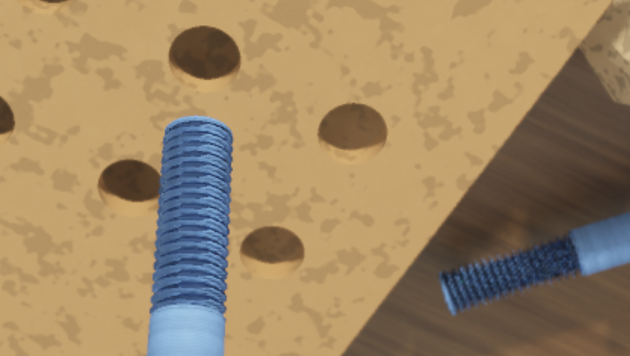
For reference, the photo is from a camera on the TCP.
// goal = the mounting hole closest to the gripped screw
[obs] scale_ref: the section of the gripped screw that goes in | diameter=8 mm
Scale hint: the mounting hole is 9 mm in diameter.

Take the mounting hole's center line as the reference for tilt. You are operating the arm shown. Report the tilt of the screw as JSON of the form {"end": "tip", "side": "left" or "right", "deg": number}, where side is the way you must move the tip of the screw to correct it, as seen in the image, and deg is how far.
{"end": "tip", "side": "right", "deg": 4}
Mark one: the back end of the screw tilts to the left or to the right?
right
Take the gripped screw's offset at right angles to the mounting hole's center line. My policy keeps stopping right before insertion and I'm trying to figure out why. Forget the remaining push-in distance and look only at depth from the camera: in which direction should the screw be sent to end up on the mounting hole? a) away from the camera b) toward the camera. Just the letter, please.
b
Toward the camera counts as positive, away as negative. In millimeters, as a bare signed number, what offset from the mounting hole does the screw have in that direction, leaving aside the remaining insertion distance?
-3
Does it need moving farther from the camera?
No.
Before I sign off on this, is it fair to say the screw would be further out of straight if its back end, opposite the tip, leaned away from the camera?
Yes
